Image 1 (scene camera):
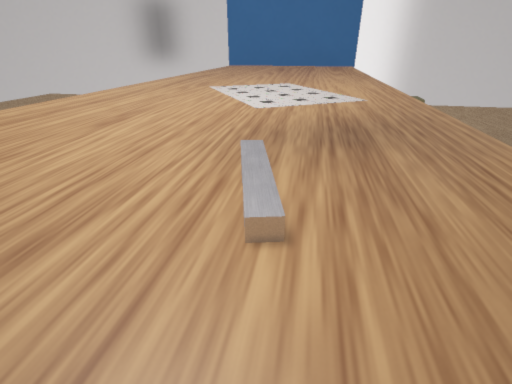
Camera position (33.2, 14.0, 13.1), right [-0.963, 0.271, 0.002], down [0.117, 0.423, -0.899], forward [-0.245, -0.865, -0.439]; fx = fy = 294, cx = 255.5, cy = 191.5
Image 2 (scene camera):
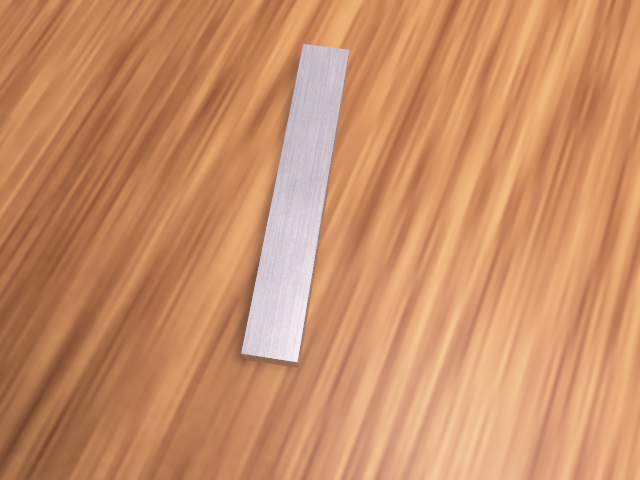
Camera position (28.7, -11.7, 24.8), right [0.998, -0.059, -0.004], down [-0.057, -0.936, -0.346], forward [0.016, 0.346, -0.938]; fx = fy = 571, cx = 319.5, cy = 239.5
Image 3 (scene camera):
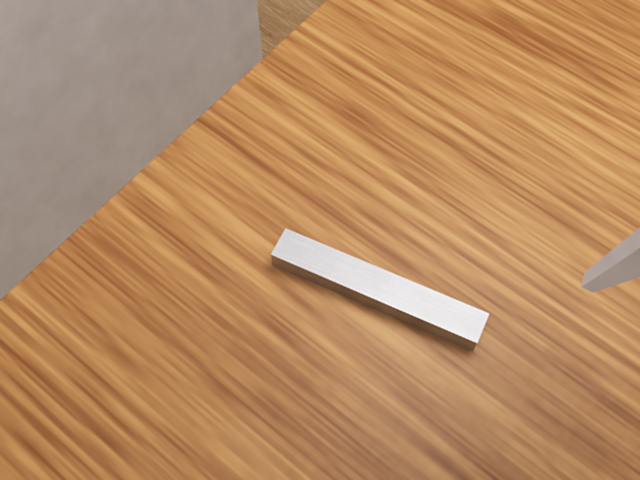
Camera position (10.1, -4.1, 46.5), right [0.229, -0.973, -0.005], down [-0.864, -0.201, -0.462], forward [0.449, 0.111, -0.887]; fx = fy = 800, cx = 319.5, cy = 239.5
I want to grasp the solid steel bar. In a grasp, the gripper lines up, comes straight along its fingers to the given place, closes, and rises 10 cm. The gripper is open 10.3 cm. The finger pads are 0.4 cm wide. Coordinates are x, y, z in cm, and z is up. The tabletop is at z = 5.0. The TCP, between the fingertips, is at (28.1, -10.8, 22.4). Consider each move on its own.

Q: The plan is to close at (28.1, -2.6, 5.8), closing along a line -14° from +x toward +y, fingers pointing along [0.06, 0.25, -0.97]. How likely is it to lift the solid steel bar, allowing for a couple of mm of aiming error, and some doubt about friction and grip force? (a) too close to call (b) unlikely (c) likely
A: c

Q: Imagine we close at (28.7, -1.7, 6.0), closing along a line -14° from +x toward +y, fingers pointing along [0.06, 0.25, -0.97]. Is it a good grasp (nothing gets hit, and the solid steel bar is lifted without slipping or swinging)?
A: Yes

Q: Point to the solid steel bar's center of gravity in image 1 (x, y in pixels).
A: (256, 177)

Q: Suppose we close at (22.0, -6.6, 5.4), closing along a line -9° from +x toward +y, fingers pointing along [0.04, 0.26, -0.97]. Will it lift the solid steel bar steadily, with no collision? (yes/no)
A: no

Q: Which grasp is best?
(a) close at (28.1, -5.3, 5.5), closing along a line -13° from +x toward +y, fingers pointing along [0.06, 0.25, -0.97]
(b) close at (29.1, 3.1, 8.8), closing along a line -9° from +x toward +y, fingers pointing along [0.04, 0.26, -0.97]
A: (a)

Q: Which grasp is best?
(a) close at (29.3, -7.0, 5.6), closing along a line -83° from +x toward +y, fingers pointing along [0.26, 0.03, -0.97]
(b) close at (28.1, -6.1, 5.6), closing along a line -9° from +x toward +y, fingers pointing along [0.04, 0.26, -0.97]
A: (b)

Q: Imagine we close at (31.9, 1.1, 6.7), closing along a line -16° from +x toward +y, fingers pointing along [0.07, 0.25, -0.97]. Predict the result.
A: The fingers miss it, and close on air.
